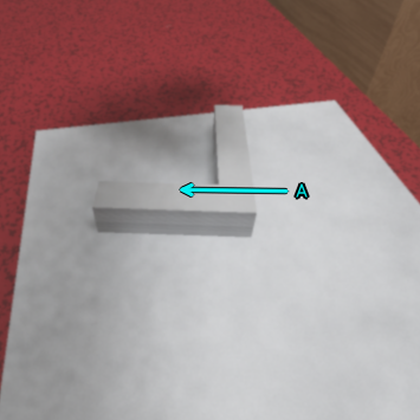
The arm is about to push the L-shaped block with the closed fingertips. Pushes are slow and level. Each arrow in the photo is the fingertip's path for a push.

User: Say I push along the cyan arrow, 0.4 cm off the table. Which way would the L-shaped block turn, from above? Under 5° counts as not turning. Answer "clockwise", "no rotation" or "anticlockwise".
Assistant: no rotation
